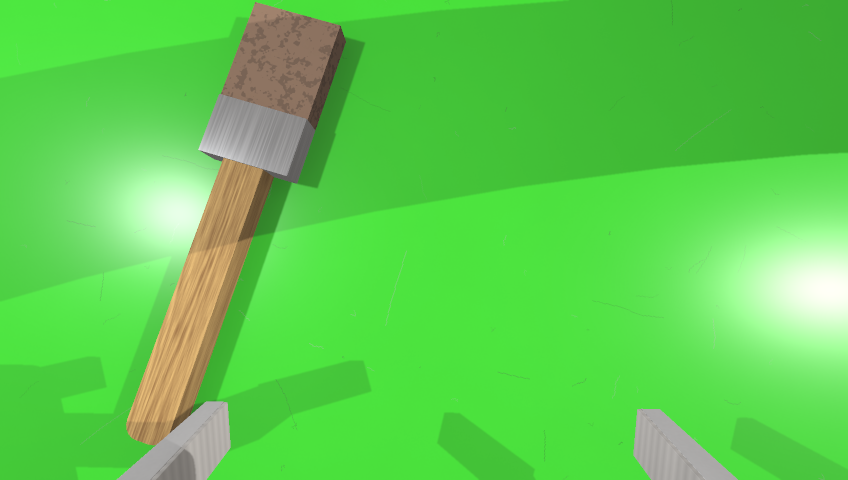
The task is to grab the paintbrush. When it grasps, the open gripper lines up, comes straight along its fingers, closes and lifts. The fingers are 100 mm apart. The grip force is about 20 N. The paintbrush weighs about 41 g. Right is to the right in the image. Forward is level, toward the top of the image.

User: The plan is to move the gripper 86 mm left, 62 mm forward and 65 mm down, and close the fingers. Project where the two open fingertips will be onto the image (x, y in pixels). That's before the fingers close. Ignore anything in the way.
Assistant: (113, 221) and (346, 223)

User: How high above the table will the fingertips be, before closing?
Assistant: 8 mm

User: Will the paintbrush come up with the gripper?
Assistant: Yes.

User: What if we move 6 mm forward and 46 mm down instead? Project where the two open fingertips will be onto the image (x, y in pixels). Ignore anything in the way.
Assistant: (292, 364) and (570, 368)

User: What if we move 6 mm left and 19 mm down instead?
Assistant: (241, 403) and (582, 408)

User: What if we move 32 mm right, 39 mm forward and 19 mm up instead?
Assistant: (345, 263) and (822, 267)

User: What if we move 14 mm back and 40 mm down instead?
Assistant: (284, 429) and (578, 434)

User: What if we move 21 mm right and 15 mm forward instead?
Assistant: (313, 365) and (715, 371)
